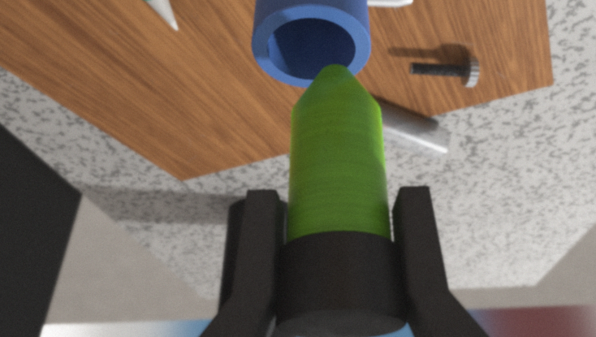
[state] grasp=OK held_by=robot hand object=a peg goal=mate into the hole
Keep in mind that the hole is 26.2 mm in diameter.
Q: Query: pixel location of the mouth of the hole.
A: (311, 51)
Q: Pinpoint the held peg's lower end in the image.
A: (335, 74)
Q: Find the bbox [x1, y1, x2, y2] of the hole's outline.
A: [267, 17, 355, 79]
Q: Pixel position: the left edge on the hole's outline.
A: (267, 51)
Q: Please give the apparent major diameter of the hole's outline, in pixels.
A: 89 px
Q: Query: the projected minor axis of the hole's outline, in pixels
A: 62 px
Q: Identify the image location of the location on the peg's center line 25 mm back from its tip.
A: (336, 146)
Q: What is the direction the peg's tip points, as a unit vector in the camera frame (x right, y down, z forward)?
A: [-0.02, -0.84, 0.54]
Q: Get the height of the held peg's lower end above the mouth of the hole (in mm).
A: 5.7 mm
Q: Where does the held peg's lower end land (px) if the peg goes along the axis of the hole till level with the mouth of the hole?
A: (334, 60)
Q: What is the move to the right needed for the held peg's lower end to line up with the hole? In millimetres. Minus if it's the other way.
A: -7.0
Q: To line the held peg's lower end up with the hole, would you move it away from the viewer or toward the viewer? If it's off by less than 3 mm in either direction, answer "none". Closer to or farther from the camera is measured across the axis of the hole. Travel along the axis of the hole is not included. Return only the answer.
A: Toward
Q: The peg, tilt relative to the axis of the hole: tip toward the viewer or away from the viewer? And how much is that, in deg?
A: 0°
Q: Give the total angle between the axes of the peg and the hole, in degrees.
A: 0°
